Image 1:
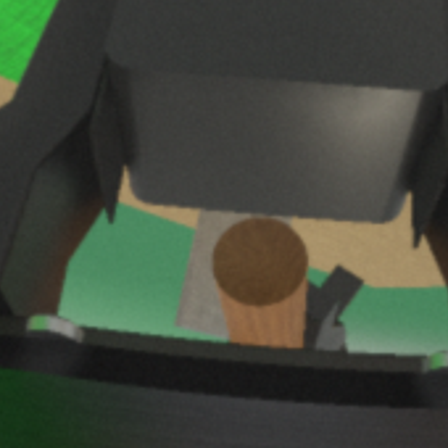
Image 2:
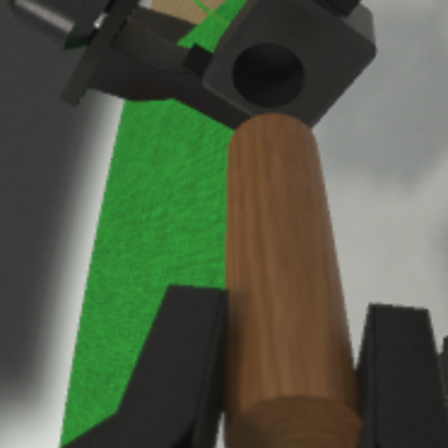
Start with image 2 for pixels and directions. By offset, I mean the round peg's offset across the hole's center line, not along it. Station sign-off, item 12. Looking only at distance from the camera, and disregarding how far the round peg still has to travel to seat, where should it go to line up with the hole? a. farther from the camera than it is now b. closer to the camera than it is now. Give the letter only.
a
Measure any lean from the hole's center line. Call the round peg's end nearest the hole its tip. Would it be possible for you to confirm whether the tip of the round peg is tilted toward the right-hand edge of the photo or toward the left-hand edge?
It is tilted toward the left-hand edge.
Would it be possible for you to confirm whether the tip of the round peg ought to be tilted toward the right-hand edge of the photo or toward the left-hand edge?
It ought to be tilted toward the right-hand edge.
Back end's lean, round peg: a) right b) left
a
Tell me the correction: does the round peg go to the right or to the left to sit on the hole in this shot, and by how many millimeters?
To the left, 4.8 millimeters
